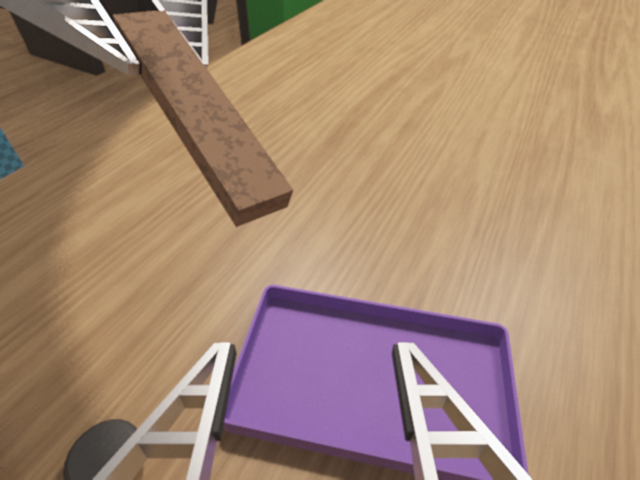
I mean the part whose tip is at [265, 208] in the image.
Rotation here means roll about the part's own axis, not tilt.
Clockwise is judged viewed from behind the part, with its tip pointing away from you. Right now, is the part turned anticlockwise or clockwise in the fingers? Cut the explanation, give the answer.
Clockwise
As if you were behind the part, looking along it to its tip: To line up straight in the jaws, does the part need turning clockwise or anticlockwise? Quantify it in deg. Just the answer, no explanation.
Anticlockwise, 11 degrees
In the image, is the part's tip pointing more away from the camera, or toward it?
Toward
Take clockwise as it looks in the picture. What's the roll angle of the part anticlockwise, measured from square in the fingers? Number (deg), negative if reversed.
11
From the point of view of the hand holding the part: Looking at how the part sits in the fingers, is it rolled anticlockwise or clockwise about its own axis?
Clockwise
